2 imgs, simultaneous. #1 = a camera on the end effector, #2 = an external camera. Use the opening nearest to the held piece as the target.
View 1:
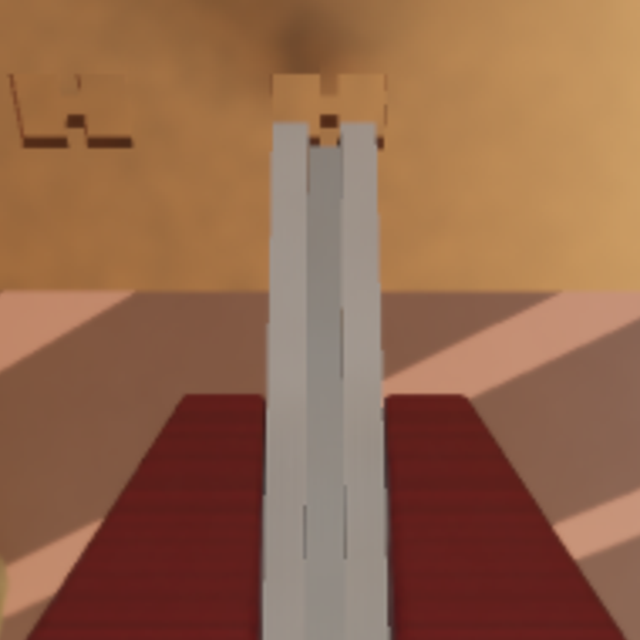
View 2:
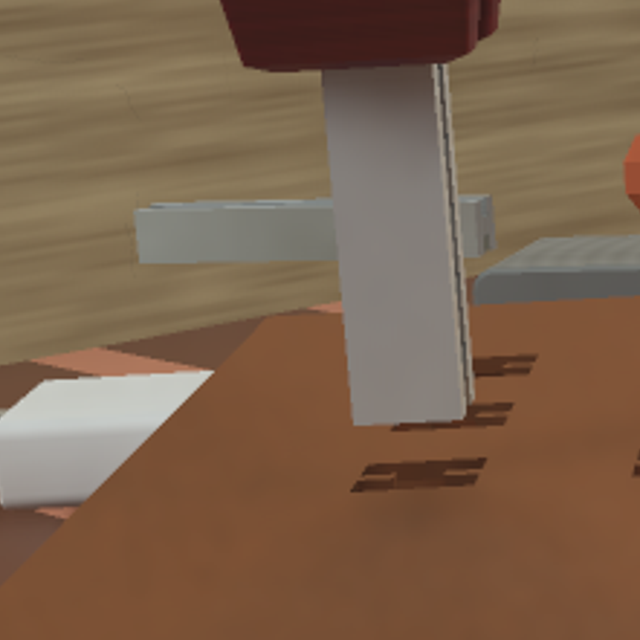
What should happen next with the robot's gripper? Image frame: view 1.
It's lined up and straight, so push it straight in.
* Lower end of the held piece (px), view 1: (324, 156)
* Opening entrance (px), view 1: (328, 112)
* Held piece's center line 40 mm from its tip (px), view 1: (324, 576)
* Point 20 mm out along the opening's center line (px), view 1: (329, 297)
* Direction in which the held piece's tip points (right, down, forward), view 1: [0.00, -0.80, 0.60]
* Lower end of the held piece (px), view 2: (415, 411)
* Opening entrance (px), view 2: (419, 474)
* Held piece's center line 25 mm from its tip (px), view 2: (388, 102)
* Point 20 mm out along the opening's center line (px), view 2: (398, 230)
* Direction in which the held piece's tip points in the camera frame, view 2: [0.05, 0.98, 0.22]
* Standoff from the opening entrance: 5.1 mm
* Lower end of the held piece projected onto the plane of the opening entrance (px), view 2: (420, 473)
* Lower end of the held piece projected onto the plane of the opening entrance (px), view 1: (323, 112)
